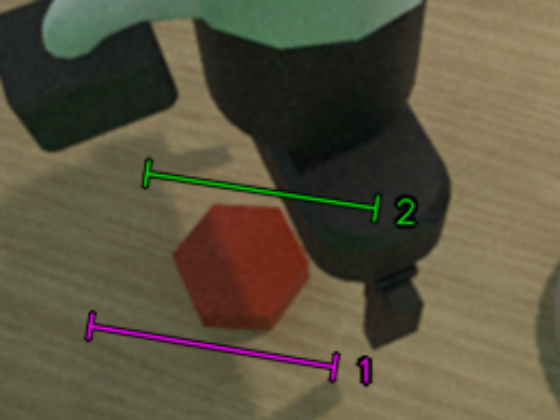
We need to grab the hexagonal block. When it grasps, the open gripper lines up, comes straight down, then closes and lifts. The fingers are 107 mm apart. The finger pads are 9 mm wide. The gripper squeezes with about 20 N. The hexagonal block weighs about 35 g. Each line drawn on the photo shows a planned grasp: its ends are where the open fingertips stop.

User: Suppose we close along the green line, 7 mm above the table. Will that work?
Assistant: No
